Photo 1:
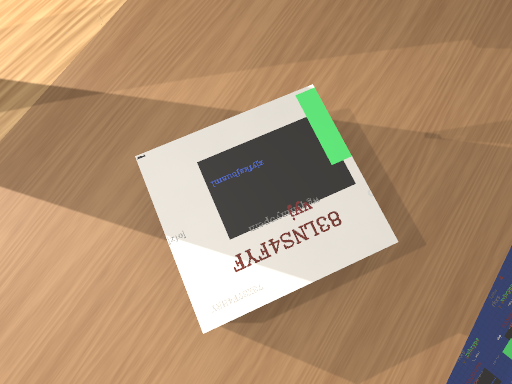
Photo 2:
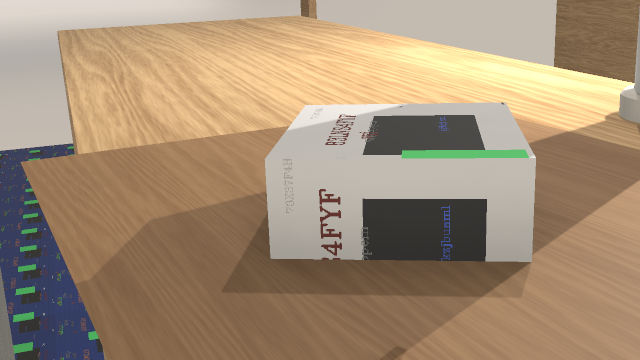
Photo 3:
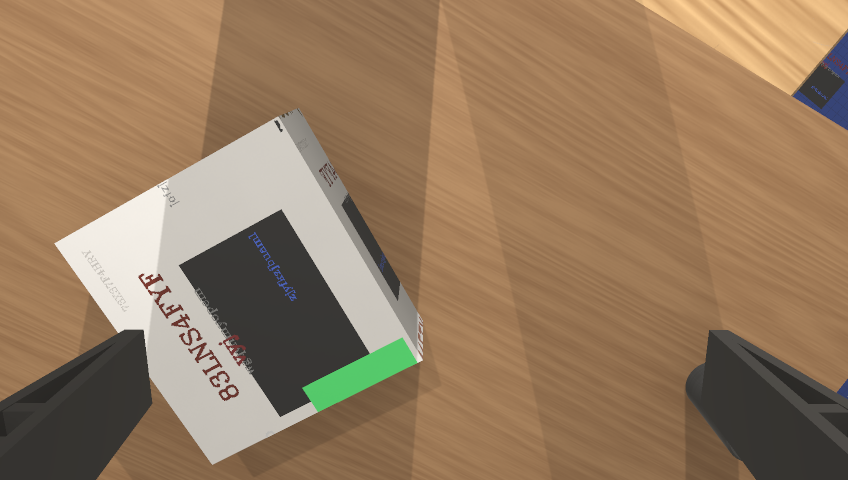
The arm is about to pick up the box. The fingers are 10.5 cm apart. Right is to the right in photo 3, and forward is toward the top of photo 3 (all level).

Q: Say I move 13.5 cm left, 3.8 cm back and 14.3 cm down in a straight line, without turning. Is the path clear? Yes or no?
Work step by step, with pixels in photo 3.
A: Path of the gripper's tip: [425, 367] to [97, 295]
Height above the table: 21.9 cm to 7.6 cm
Nothing is in the way.
Answer: Yes
